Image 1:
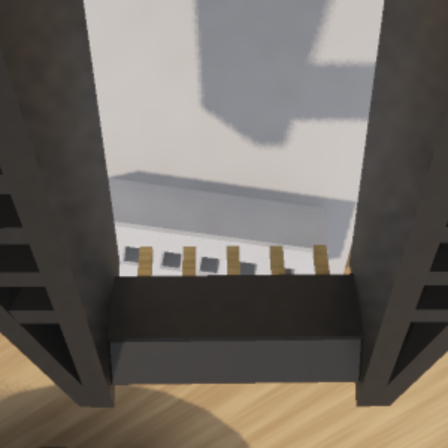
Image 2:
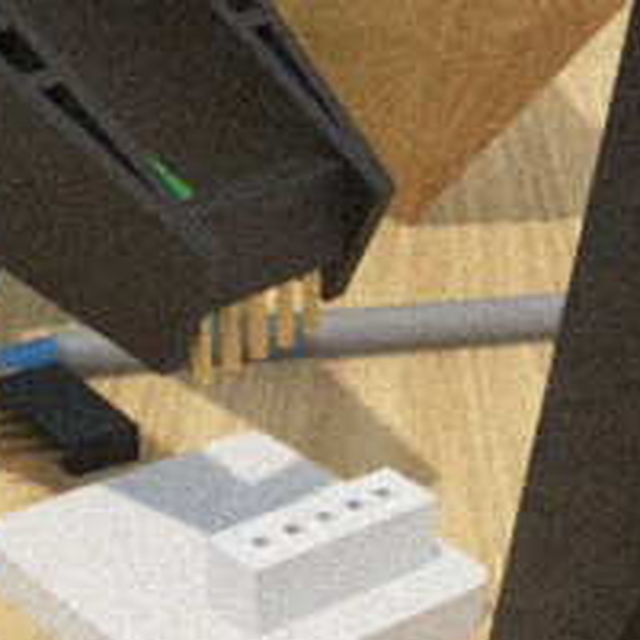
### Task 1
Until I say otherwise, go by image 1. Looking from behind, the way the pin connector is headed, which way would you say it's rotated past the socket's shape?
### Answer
Counterclockwise.
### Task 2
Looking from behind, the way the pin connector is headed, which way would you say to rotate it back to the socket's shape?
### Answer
Clockwise.
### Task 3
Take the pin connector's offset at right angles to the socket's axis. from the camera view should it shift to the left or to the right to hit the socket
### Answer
to the left
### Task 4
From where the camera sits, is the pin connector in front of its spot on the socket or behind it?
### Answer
in front
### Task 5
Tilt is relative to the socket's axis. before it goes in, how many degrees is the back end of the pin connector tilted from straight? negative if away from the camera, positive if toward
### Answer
+4°
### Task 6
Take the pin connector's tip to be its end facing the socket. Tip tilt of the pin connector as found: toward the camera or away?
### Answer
As found, the tip is tilted 4° away from the camera.
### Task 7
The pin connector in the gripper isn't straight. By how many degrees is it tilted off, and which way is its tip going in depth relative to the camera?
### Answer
4°, tip away from the camera
